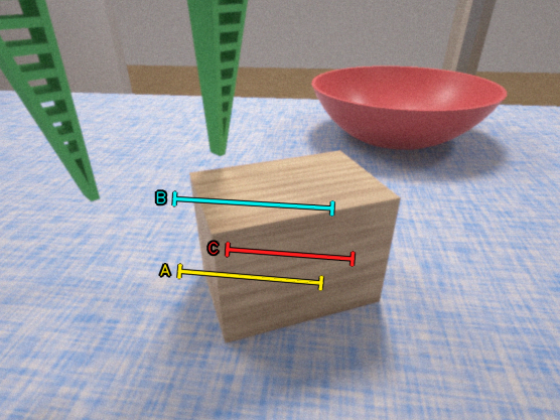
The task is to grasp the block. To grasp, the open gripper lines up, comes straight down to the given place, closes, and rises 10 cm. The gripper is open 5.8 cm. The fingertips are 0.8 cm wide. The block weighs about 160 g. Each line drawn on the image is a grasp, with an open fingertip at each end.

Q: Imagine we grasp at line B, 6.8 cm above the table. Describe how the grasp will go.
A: The fingers miss it, and close on air.
